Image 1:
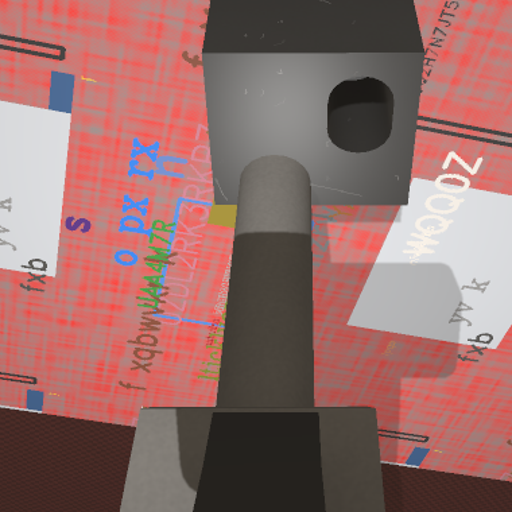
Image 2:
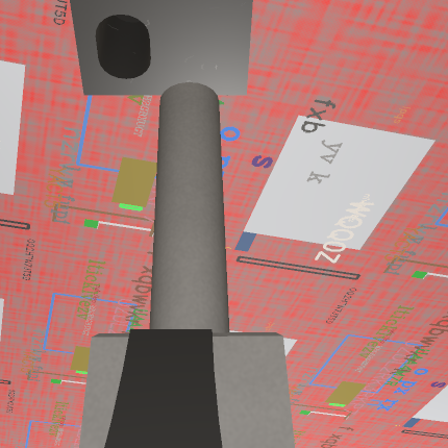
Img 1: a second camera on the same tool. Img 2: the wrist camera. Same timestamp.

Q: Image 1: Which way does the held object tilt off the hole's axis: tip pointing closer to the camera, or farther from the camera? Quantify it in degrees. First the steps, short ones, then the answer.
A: Tip at (276, 196)
30 mm back along its center line: (271, 308)
If it were straight, that would be at (272, 319)
The difference has a component of 10.6 px closer to the camera
At about 3.66 px/mm, that's 10.6 / 3.66 = 2.9 mm
Its back end leans asin(2.9 / 30) = 6° that way, so its tip points farther from the camera
So: farther, 6°
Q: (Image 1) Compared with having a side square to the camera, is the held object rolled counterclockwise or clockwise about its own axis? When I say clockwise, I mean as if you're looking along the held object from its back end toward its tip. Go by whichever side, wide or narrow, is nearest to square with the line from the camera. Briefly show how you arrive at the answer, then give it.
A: Across its tip, its midline runs from (243, 197) to (309, 196)
Square to the camera, that would run from (243, 195) to (309, 198)
So it's rolled about 5° counterclockwise
So: counterclockwise
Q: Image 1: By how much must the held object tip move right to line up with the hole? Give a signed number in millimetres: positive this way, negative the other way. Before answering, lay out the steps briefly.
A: Tip at (276, 196), hole at (360, 115)
Gap along the axis ≈ 26.1 mm
Pushed straight in, it lands at (278, 115)
Its miss has a component of 81.5 px left
Scale that way ≈ 4.38 px/mm
Offset = 81.5 / 4.38 = 18.6 mm
So: +18.6
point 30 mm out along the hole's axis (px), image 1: (369, 211)
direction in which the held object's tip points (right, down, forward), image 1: [0.04, -0.52, 0.85]
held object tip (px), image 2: (190, 112)
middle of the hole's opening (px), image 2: (123, 47)
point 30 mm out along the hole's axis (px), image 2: (112, 122)
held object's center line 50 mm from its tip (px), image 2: (190, 310)
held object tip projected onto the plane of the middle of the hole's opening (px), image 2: (190, 47)
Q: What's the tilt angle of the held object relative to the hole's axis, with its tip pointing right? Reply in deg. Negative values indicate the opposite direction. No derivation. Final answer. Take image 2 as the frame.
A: -1
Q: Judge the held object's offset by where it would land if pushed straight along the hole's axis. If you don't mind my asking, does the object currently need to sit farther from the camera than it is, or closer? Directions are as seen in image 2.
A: farther
